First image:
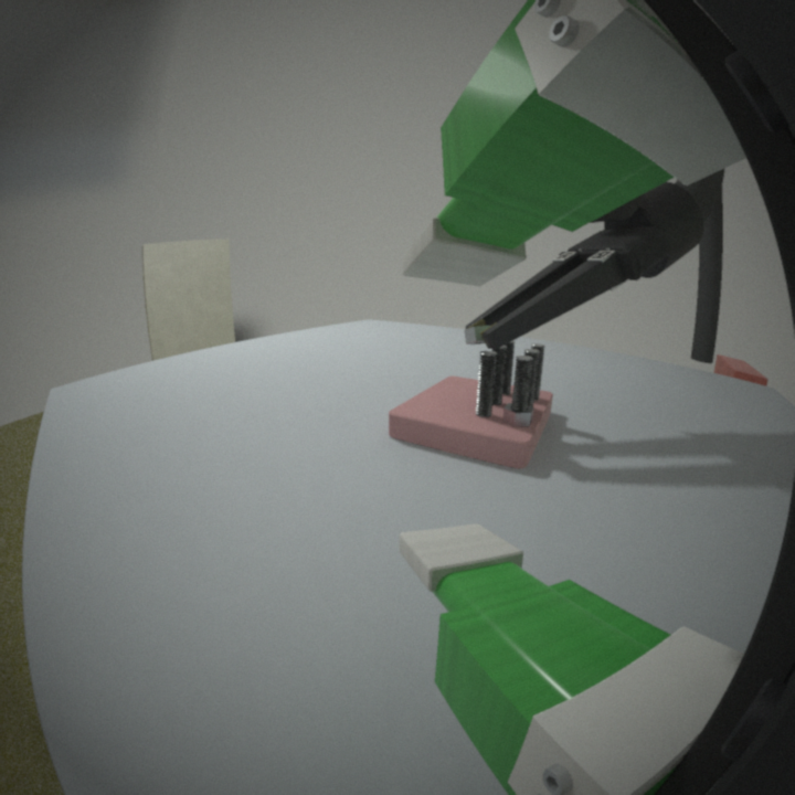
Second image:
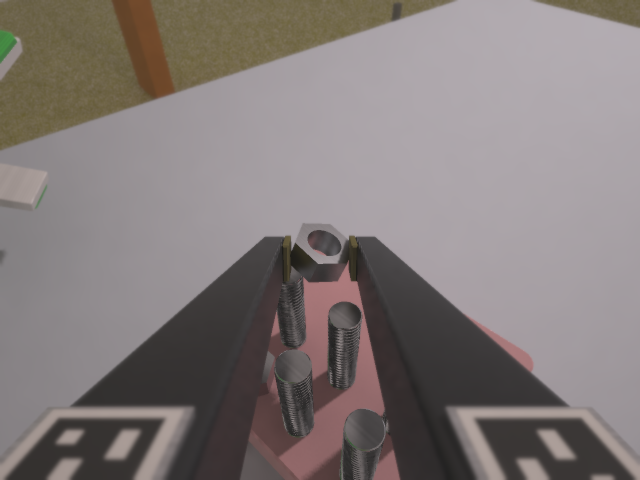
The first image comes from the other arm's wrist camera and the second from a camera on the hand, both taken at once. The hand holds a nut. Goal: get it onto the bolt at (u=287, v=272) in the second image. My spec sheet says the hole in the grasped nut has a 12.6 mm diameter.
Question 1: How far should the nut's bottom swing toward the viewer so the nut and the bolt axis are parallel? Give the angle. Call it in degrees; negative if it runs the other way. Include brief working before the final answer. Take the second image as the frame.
Bottom at (315, 261)
10 mm back along its center line: (324, 243)
If it were straight, that would be at (315, 242)
The difference has a component of 0.3 px away from the viewer
At about 2.06 px/mm, that's 0.3 / 2.06 = 0.1 mm
Its top leans asin(0.1 / 10) = 1° that way, so its bottom points toward the viewer
=> -1
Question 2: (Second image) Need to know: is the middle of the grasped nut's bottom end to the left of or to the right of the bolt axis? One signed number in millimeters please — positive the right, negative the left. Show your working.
Bottom at (315, 261), bolt at (287, 272)
Gap along the axis ≈ 4.7 mm
Pushed straight on, it lands at (315, 270)
Its miss has a component of 28.7 px to the right
Scale that way ≈ 2.68 px/mm
Offset = 28.7 / 2.68 = 10.7 mm
=> 10.7
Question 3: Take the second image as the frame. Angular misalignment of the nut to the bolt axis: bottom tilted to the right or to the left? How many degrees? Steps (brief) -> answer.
Bottom at (315, 261)
10 mm back along its center line: (324, 243)
If it were straight, that would be at (315, 242)
The difference has a component of 9.2 px to the right
At about 2.86 px/mm, that's 9.2 / 2.86 = 3.2 mm
Its top leans asin(3.2 / 10) = 19° that way, so its bottom points to the left
=> 19° left
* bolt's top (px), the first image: (488, 352)
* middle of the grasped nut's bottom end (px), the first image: (481, 342)
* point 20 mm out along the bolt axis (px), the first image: (489, 323)
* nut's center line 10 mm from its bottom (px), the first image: (479, 328)
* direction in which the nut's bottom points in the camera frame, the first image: [0.10, 0.99, 0.02]
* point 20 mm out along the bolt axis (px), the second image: (283, 233)
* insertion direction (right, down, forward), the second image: [0.01, 0.70, 0.71]
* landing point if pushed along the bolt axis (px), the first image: (480, 349)
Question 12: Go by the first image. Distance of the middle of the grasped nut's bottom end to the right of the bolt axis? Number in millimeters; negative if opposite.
-5.3
